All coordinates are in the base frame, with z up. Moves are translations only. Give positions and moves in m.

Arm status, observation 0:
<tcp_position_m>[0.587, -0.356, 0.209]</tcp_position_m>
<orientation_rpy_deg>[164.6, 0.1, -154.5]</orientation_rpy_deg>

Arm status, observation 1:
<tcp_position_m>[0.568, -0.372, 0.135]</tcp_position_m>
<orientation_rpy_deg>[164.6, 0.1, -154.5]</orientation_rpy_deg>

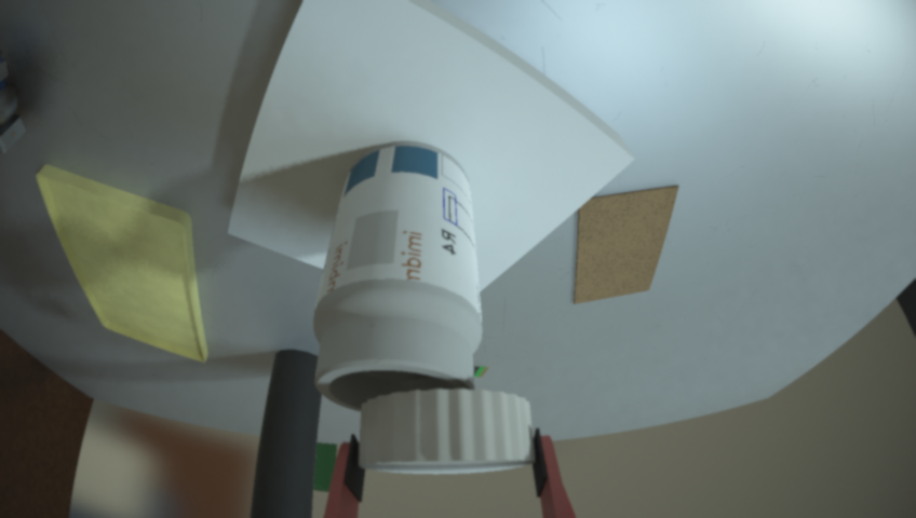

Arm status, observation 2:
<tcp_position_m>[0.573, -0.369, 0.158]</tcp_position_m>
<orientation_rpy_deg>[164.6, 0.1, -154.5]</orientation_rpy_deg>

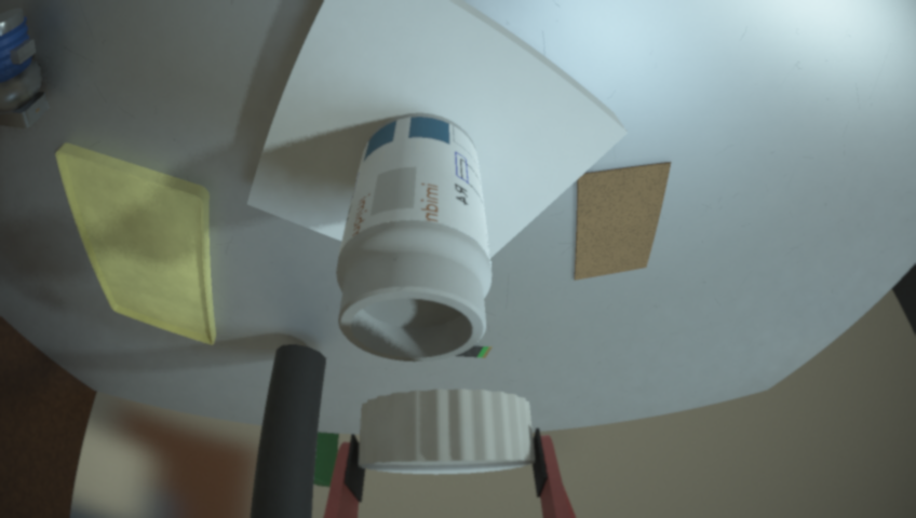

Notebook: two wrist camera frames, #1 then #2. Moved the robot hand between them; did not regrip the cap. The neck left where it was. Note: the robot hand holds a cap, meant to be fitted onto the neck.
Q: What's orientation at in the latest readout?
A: [164.6, 0.1, -154.5]
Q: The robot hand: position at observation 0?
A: [0.587, -0.356, 0.209]
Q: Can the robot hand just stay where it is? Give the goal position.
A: [0.573, -0.369, 0.158]
